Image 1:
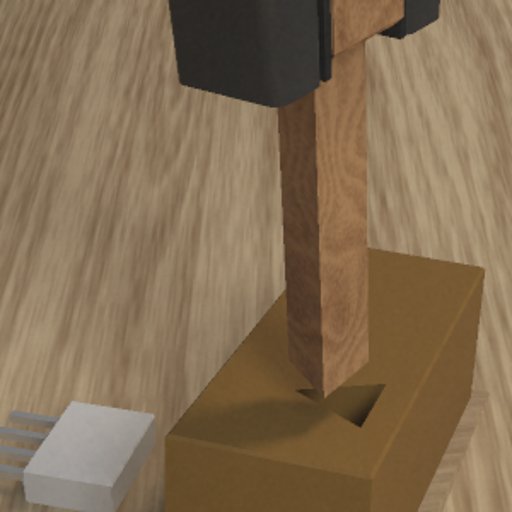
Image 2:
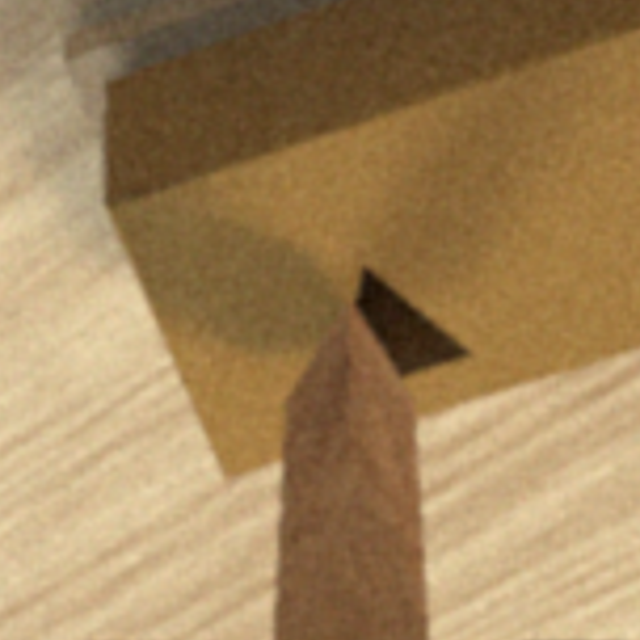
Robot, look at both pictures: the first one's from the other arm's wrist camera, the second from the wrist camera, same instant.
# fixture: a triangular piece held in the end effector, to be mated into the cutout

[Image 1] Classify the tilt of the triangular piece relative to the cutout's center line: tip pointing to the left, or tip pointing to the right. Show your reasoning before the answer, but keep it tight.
Tip at [327, 374]
30 mm back along its center line: [321, 179]
If it were straight, that would be at [338, 173]
The difference has a component of 16.0 px to the left
At about 7.67 px/mm, that's 16.0 / 7.67 = 2.1 mm
Its back end leans asin(2.1 / 30) = 4° that way, so its tip points to the right
Final answer: right

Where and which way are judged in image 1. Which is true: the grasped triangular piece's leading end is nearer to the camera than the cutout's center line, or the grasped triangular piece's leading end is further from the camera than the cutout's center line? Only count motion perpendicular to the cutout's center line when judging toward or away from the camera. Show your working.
Image 1: tip at [327, 374], cutout at [347, 400]
Image 2: tip at [349, 366], cutout at [389, 341]
Let g be the gap along the axis, d the offset away from image 1's camera, and s the offset to the right in image 1
s ≈ -3.1 mm
In image 1 it looks 3.4 mm out along the axis: 0.87 g + 0.49 d = 3.4
In image 2 it looks -3.8 mm across the axis (right is positive): 0.94 d + 0.33 s = -3.8
Solving: g = 5.6 mm, d = -3.0 mm
Final answer: nearer

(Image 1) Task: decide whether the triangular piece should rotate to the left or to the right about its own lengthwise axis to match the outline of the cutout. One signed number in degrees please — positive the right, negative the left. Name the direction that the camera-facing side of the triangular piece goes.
17

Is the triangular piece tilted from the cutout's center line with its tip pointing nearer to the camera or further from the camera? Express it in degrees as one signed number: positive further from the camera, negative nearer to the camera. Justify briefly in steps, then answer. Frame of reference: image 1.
Tip at [327, 374]
30 mm back along its center line: [321, 179]
If it were straight, that would be at [338, 173]
The difference has a component of 6.3 px nearer to the camera
At about 2.73 px/mm, that's 6.3 / 2.73 = 2.3 mm
Its back end leans asin(2.3 / 30) = 4° that way, so its tip points further from the camera
Final answer: 4
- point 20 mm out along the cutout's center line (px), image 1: [355, 274]
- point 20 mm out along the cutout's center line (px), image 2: [419, 467]
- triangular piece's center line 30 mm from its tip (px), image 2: [351, 574]
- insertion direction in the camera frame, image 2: [-0.11, -0.66, 0.75]
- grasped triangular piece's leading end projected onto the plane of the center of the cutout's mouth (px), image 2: [343, 333]
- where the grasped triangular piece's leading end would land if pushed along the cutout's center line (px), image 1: [325, 408]
